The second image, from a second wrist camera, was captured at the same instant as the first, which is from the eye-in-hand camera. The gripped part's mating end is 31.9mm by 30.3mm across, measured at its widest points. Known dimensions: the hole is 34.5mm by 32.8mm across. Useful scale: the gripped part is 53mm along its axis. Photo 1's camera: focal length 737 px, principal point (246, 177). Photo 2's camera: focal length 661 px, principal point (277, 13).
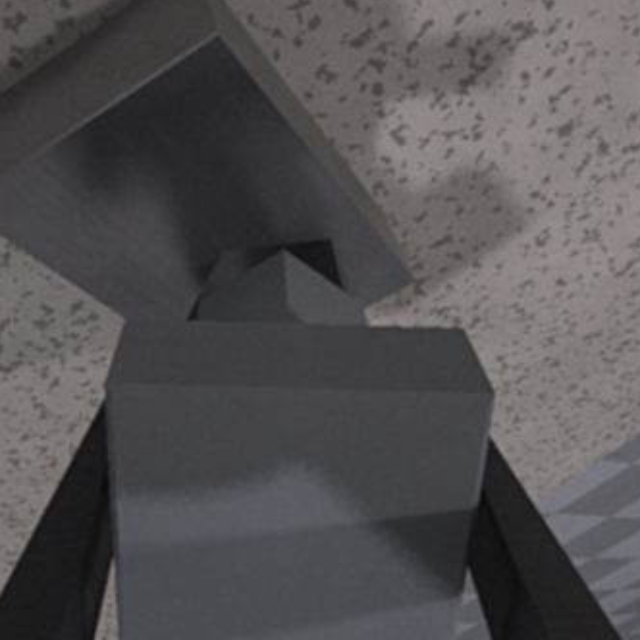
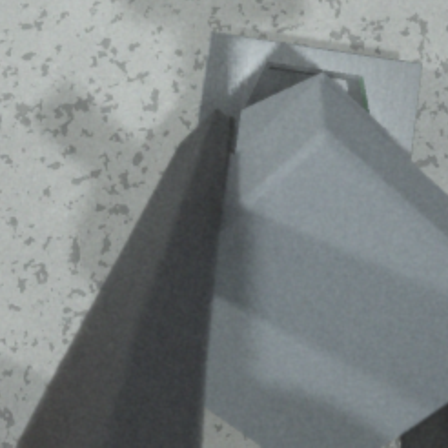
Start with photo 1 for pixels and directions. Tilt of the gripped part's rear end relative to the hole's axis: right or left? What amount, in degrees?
8° left
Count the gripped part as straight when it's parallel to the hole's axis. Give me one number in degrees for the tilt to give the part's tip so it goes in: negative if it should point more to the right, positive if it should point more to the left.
+8°
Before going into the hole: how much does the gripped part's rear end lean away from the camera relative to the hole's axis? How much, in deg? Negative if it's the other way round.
-26
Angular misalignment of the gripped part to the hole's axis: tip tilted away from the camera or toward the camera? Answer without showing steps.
away
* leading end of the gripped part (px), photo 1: (280, 326)
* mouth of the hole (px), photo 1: (272, 296)
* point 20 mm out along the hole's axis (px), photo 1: (298, 380)
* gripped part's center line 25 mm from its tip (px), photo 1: (284, 406)
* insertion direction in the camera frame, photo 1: [-0.22, -0.67, 0.71]
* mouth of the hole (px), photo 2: (306, 135)
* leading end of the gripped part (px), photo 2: (310, 140)
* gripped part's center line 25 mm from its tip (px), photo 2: (314, 211)
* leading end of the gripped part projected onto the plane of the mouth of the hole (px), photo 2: (306, 137)
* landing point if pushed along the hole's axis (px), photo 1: (270, 295)
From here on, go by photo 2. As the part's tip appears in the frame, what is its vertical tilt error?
Tip tilted up
